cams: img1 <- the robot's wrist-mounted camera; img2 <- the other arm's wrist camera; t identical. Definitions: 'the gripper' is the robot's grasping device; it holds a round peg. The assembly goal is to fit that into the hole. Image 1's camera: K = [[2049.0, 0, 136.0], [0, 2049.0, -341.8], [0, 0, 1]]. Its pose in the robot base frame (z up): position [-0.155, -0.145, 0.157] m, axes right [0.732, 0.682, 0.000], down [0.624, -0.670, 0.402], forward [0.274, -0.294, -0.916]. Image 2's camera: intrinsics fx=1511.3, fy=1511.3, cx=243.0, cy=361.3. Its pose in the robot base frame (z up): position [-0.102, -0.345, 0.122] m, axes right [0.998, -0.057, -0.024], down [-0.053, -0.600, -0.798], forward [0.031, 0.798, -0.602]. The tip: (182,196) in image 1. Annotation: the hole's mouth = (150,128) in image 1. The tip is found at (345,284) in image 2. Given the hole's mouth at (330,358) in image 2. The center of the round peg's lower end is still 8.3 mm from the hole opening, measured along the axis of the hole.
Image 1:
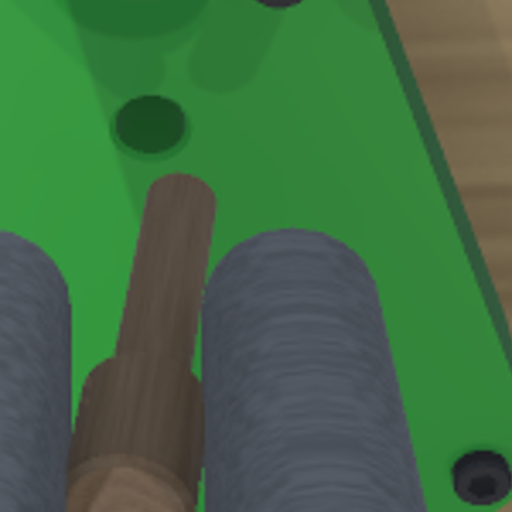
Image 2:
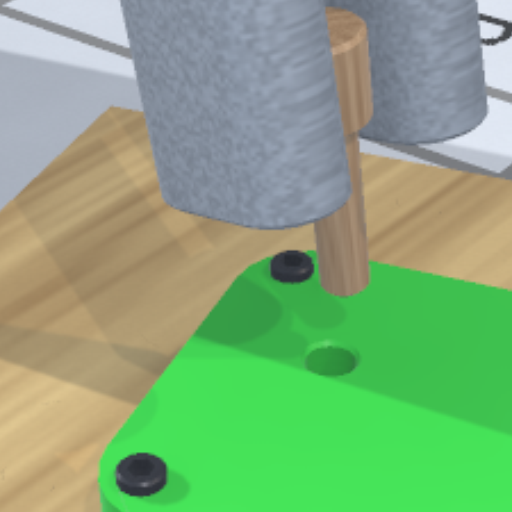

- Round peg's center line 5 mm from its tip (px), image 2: (341,247)

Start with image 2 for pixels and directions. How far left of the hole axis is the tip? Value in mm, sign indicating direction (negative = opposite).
-1
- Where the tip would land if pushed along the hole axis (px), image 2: (344,348)

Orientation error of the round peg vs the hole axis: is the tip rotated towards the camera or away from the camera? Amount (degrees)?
6° away

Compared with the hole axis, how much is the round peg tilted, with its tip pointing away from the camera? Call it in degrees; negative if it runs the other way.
6
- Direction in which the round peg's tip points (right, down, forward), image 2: [0.12, 0.73, 0.67]
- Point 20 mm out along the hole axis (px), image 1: (152,305)

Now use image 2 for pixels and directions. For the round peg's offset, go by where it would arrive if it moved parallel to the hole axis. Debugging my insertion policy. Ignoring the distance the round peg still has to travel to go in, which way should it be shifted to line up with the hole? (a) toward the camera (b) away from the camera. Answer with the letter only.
a
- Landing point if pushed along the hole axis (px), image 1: (180,127)

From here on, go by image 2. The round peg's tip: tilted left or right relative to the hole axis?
Right
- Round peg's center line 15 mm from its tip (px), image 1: (157,336)
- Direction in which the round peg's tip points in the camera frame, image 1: [0.13, -0.39, 0.91]
